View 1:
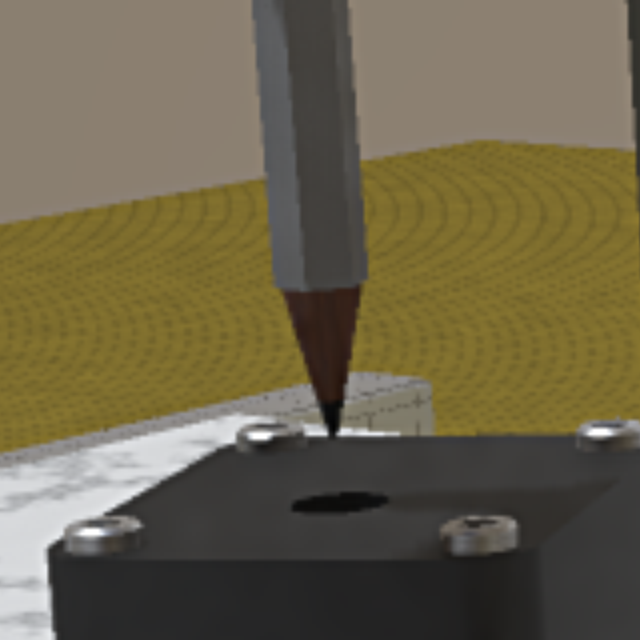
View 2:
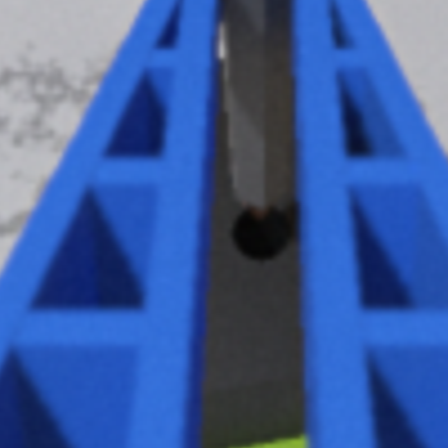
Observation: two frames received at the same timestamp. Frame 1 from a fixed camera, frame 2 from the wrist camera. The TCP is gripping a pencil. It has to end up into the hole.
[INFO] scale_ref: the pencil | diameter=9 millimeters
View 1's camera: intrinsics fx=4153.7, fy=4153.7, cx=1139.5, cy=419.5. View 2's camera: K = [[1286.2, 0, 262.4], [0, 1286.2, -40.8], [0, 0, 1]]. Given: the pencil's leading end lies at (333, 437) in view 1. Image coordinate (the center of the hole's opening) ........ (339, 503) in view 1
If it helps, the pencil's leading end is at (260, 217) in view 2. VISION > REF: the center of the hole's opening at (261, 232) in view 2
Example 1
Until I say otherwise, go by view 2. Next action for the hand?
It's lined up and straight, so guide it straight in.
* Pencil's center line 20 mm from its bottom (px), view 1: (317, 228)
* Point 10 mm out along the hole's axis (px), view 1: (331, 400)
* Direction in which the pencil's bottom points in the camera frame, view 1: [0.04, 0.98, 0.19]
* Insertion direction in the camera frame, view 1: [0.03, 0.98, 0.20]
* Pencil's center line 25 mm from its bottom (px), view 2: (259, 152)
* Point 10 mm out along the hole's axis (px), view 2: (261, 209)
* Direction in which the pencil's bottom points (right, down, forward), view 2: [0.00, 0.53, 0.85]
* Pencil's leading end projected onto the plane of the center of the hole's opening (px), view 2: (260, 232)
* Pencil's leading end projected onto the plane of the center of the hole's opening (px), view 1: (338, 503)
